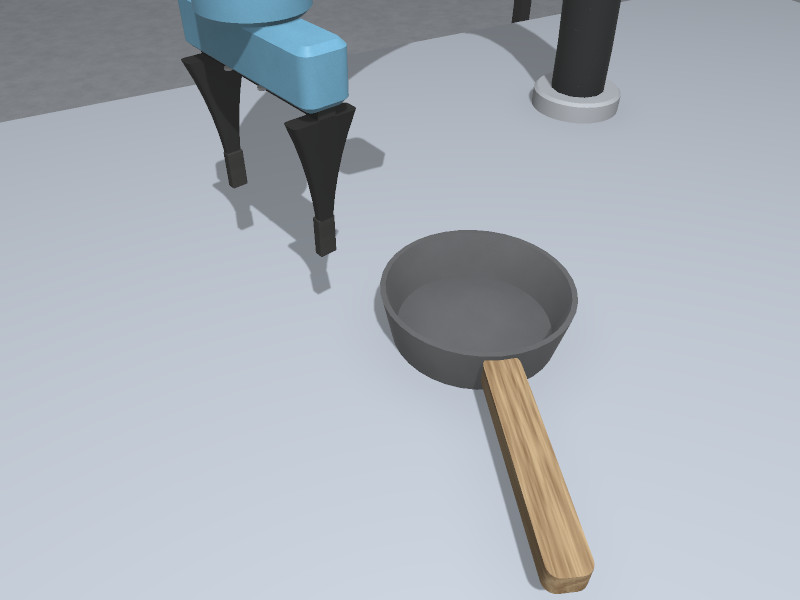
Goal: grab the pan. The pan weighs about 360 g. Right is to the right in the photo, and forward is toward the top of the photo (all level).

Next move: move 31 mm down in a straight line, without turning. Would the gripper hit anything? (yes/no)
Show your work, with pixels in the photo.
Path of the gripper's tip: (279, 215) to (284, 255)
Height above the table: 68 mm to 37 mm
Nothing is in the way.
Answer: no
